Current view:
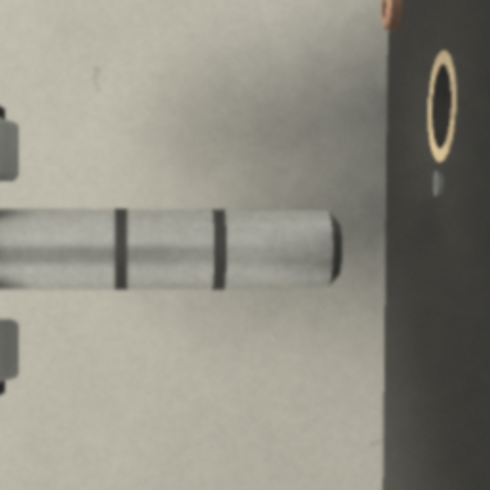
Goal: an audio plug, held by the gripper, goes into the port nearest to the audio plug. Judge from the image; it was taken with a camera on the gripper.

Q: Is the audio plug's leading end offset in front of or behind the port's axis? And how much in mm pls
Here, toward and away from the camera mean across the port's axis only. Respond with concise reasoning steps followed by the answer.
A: Tip at [337, 249], port at [441, 106]
Gap along the axis ≈ 8.8 mm
Pushed straight in, it lands at [447, 249]
Its miss has a component of 9.2 px toward the viewer
Scale that way ≈ 3.08 px/mm
Offset = 9.2 / 3.08 = 3.0 mm
=> 3.0 mm in front

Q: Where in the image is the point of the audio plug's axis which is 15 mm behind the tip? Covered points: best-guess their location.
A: [147, 249]

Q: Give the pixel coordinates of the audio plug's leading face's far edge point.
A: [332, 247]

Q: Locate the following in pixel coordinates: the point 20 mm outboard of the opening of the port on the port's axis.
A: [194, 104]

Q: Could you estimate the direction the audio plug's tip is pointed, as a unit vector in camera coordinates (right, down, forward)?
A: [1.00, 0.00, 0.07]

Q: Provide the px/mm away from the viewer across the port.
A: 3.1

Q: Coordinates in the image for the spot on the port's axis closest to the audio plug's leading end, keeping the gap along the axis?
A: [334, 105]

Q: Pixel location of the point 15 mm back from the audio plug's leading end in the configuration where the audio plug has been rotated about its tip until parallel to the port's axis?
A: [147, 249]
